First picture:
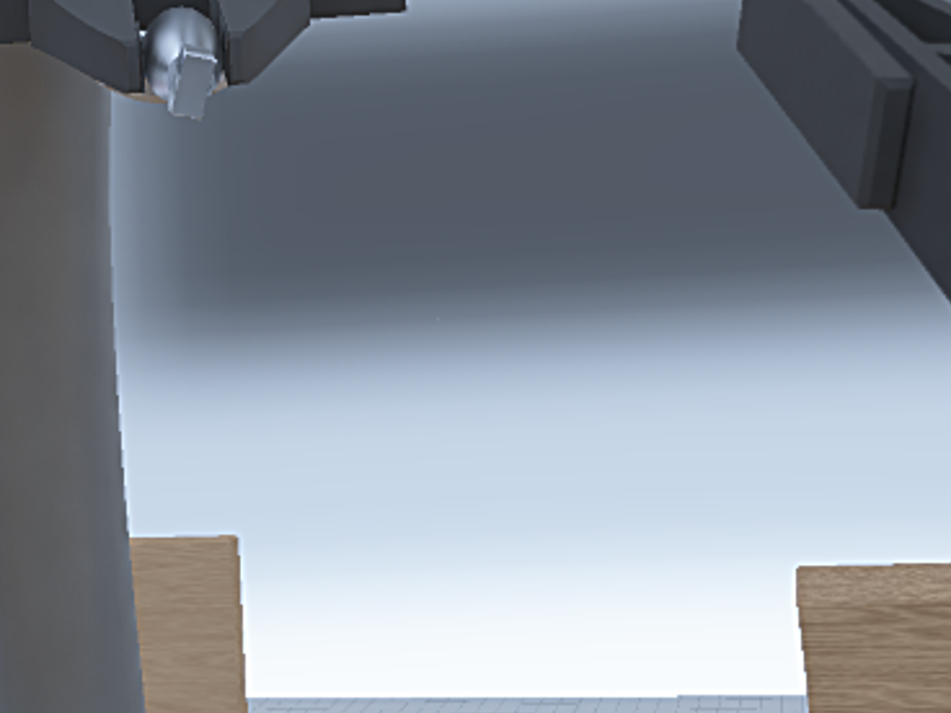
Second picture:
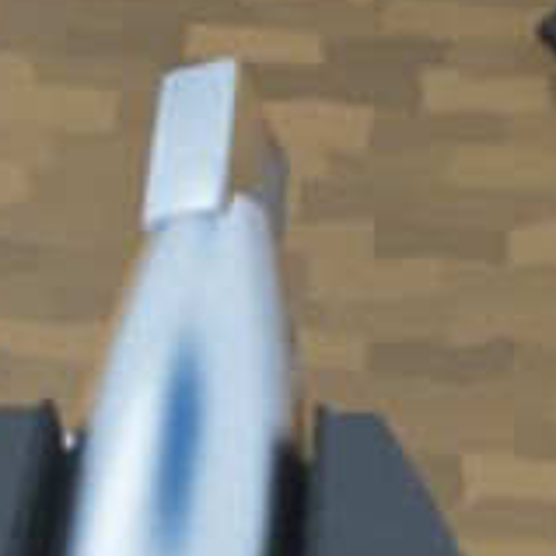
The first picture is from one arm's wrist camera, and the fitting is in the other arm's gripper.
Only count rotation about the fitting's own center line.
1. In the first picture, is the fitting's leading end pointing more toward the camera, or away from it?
Toward
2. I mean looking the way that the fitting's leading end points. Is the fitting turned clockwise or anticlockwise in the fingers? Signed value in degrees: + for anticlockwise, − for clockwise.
18
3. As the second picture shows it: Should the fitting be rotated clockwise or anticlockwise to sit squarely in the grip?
Clockwise
